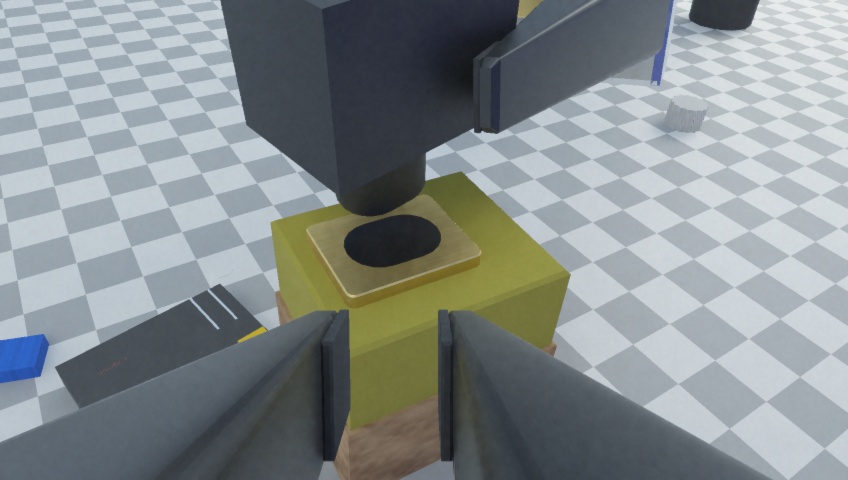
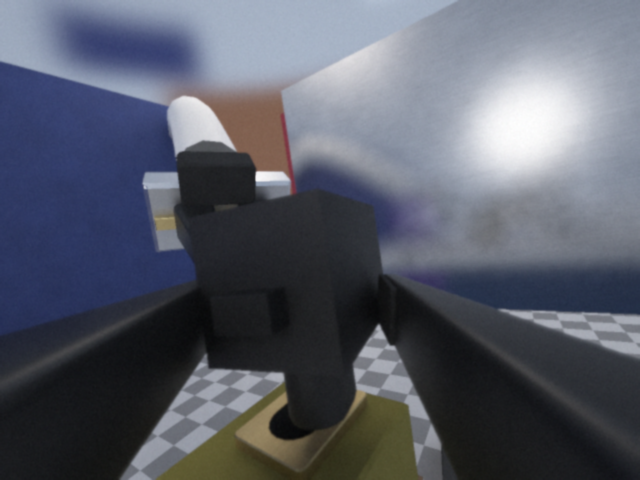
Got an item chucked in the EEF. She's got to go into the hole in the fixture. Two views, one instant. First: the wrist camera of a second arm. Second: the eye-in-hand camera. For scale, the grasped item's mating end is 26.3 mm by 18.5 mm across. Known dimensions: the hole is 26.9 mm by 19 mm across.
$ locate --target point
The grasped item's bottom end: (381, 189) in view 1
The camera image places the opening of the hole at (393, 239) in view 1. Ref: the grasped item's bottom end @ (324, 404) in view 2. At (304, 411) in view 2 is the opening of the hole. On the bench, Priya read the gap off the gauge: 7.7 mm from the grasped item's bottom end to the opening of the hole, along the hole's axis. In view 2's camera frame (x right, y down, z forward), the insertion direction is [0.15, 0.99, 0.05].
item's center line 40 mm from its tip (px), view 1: (376, 51)
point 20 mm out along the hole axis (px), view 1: (394, 176)
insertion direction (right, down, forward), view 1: [-0.05, 0.77, 0.63]
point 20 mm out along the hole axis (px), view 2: (295, 356)
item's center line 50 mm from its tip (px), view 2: (303, 248)
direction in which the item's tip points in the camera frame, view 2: [0.14, 0.99, -0.01]
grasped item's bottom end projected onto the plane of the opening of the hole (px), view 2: (328, 427)
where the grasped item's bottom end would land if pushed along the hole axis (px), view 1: (381, 212)
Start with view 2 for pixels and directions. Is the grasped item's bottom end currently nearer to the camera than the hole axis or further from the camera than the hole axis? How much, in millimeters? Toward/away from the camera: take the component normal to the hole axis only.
nearer, 10 mm
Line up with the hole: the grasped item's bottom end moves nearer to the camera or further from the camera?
further
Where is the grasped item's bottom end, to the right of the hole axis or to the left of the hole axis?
right
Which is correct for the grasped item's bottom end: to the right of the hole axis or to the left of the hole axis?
right
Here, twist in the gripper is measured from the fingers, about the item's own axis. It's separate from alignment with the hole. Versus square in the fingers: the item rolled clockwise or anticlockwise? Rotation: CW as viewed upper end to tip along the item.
clockwise
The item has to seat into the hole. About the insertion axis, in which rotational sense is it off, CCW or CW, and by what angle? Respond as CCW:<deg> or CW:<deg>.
CCW:14
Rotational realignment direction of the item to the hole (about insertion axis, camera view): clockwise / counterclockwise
clockwise
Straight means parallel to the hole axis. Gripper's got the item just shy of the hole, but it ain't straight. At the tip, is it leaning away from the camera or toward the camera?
Toward
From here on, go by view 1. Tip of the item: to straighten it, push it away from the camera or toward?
Toward
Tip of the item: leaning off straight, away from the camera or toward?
Away
